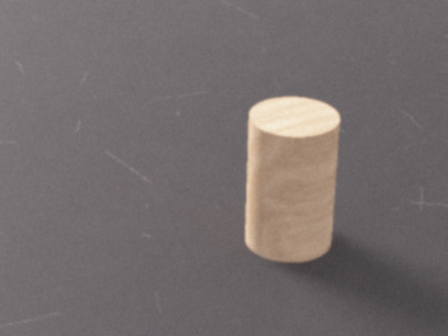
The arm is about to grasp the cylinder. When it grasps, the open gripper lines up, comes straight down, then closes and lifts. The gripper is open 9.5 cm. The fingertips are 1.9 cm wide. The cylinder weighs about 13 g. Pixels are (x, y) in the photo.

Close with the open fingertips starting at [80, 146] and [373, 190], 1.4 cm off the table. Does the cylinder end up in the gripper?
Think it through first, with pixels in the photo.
Way in: clear.
The fingers overlap it by 2.7 cm from their tips.
They meet a corner or a slope.
That's too steep for friction to hold.
Answer: No.
